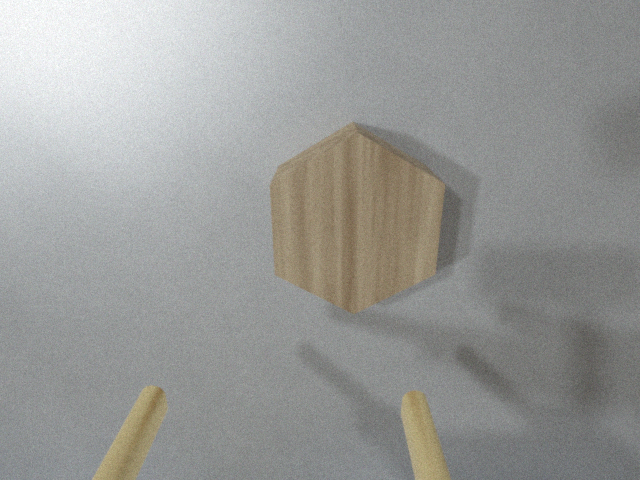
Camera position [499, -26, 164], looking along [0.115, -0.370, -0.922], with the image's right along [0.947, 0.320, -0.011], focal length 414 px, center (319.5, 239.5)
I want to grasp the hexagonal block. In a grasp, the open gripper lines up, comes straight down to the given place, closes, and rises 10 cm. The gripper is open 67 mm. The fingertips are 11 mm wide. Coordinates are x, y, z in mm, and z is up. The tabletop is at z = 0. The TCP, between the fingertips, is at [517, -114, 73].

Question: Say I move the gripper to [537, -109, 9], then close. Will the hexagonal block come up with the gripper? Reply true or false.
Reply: false

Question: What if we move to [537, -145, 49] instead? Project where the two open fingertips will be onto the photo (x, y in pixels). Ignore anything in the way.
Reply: [226, 426] and [406, 429]

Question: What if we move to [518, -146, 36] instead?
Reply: [188, 389] and [356, 392]

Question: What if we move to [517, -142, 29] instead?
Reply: [192, 369] and [356, 372]

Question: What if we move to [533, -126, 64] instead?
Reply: [219, 420] and [428, 424]

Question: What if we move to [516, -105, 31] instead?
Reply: [209, 298] and [389, 301]

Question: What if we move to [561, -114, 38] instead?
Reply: [315, 360] and [492, 363]

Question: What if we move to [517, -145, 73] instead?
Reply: [149, 471] and [361, 475]

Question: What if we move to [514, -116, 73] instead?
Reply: [154, 401] and [386, 405]
